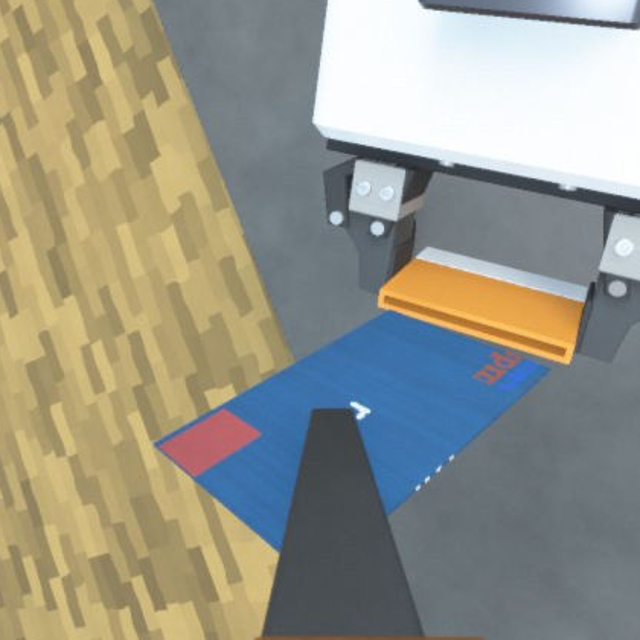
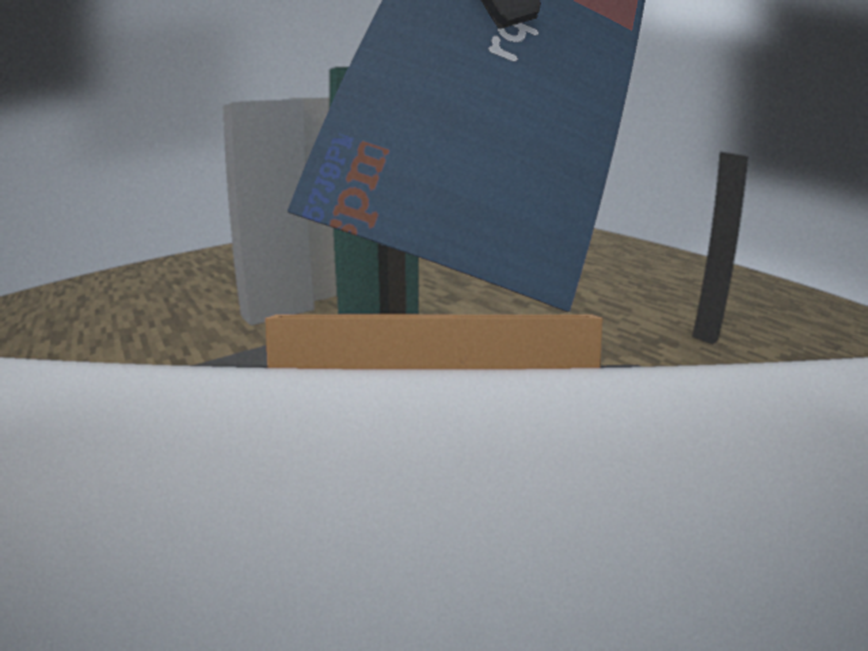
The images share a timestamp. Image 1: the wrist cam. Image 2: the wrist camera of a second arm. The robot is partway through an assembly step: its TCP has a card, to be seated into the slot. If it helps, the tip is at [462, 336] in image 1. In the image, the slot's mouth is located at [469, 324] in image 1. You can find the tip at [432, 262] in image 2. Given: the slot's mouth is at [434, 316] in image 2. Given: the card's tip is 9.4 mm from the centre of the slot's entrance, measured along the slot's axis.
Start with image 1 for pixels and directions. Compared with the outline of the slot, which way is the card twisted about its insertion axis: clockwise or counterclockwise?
It's twisted counterclockwise.
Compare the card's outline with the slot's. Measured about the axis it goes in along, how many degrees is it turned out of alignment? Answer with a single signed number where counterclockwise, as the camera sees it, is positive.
+8 degrees
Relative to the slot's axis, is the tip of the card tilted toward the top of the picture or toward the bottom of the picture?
Up
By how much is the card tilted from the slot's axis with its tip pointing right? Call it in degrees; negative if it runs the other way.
+19
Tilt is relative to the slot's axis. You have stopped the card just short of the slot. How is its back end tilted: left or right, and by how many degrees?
Left, 19°
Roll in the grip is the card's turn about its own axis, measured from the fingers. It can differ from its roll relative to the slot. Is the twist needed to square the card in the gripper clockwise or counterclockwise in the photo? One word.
counterclockwise
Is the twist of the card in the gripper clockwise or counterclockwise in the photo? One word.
clockwise
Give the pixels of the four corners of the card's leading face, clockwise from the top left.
[394, 310], [546, 366], [545, 369], [394, 312]
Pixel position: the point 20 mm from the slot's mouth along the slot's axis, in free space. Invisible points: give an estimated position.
[452, 351]
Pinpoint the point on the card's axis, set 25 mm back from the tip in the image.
[408, 373]
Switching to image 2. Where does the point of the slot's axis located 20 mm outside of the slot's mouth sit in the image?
[434, 202]
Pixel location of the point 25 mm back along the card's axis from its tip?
[476, 137]
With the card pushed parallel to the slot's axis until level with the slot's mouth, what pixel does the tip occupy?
[432, 316]
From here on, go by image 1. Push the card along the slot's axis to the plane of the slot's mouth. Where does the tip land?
[470, 324]
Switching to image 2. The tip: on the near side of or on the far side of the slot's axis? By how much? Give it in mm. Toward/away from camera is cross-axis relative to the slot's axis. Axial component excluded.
0.0 mm
